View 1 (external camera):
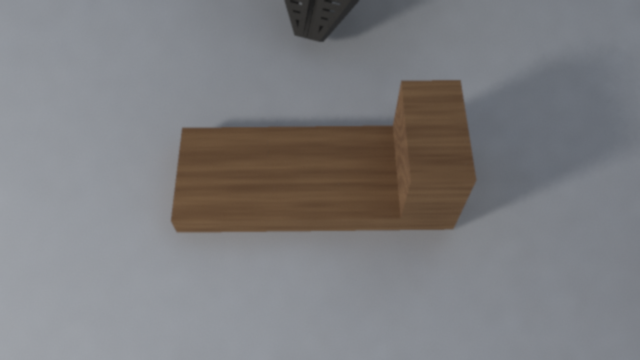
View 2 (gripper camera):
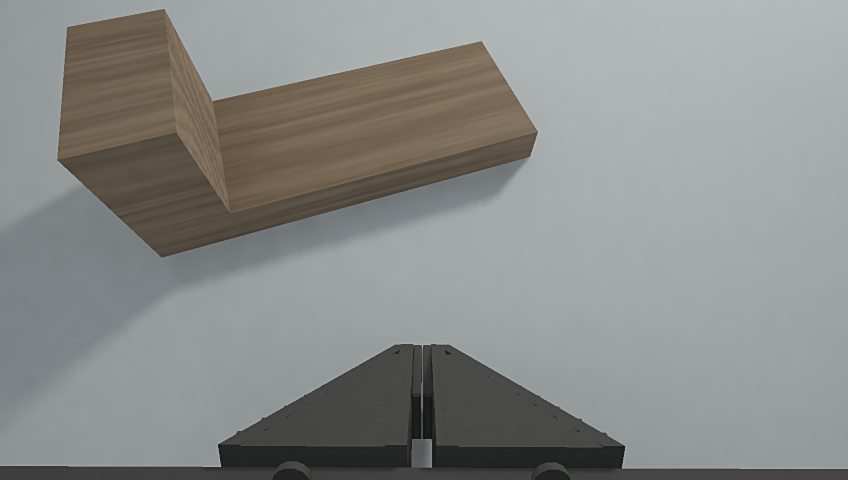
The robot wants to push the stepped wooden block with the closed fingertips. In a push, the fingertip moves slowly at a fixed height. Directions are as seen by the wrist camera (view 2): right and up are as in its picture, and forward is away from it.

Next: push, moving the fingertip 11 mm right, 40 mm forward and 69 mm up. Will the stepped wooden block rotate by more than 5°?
Yes
